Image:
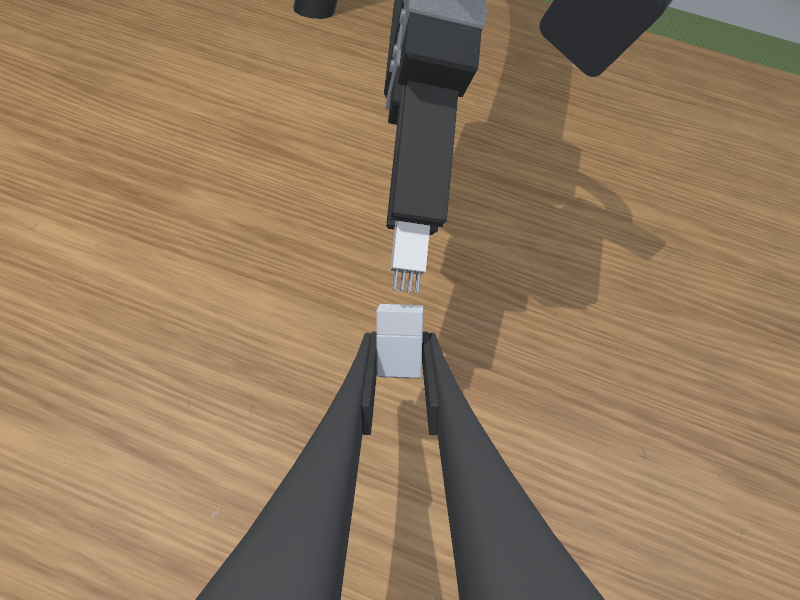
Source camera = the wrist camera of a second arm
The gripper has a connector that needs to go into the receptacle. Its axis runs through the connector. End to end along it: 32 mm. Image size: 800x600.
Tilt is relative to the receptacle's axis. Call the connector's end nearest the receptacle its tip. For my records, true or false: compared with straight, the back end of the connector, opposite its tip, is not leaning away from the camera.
False
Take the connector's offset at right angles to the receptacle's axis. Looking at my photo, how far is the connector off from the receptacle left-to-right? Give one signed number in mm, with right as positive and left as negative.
+1.7 mm
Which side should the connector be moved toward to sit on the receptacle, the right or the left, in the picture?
left
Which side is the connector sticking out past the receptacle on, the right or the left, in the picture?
right
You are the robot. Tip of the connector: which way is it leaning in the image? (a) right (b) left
b
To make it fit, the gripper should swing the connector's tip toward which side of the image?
Right
